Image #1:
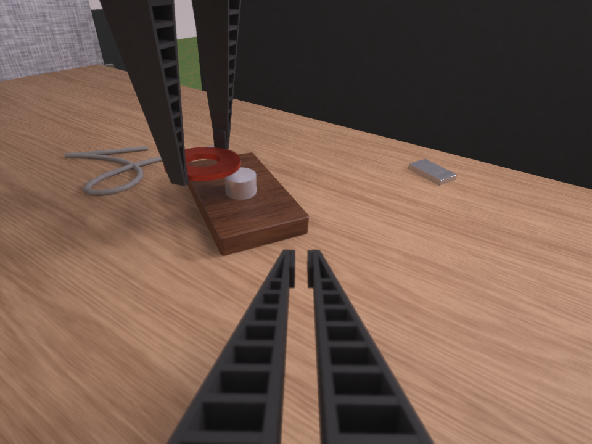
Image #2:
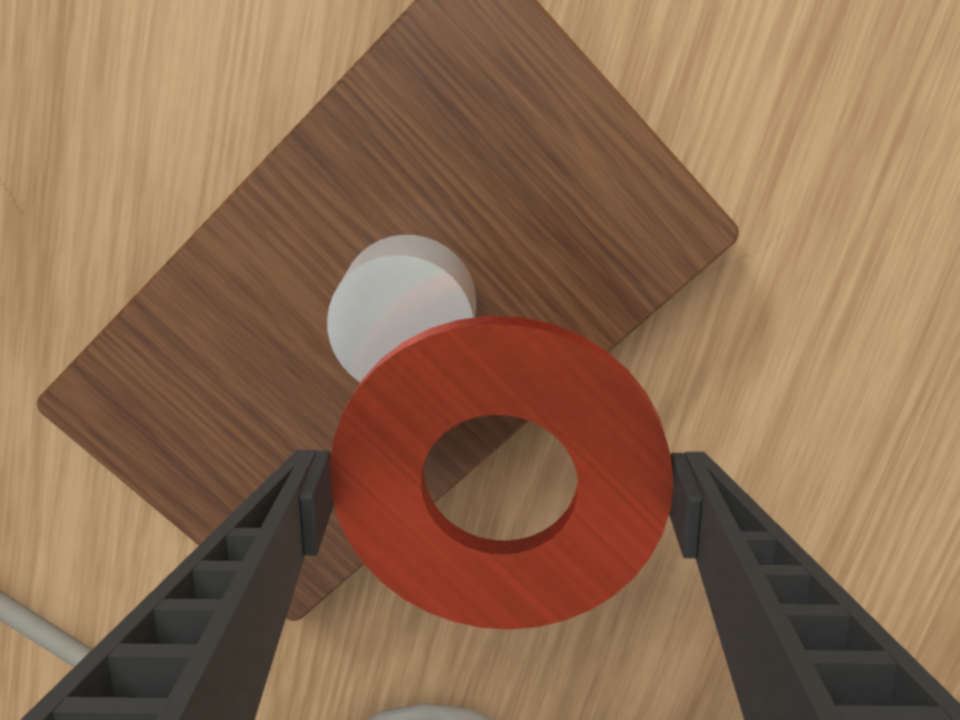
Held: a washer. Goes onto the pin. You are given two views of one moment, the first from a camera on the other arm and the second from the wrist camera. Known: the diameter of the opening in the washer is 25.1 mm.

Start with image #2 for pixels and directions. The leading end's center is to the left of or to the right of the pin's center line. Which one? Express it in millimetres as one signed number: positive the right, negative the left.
19.5
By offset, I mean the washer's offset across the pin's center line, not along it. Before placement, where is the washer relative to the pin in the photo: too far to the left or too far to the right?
It's too far to the right.
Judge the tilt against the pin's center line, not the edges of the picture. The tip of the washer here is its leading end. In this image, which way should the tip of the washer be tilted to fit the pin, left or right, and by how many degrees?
Left, 3.2 degrees
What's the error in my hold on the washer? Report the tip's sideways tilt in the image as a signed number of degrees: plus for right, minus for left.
3.2°
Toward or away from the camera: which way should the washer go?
Toward the camera
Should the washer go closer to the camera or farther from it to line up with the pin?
Closer
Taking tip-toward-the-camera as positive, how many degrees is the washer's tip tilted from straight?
2.1 degrees
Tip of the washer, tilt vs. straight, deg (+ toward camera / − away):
2.1°
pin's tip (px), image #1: [240, 174]
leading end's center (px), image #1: [203, 165]
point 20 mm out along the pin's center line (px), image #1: [239, 150]
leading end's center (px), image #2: [500, 473]
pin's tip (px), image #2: [400, 326]
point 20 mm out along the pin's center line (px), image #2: [387, 368]
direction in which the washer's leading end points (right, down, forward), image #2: [0.08, -0.36, 0.93]
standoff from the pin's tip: 11.4 mm
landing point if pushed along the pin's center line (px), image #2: [500, 444]
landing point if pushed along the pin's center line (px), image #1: [204, 179]
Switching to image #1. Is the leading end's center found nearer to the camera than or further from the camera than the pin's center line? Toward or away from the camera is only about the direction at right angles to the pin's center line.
nearer
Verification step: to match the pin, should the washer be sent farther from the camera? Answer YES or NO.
YES
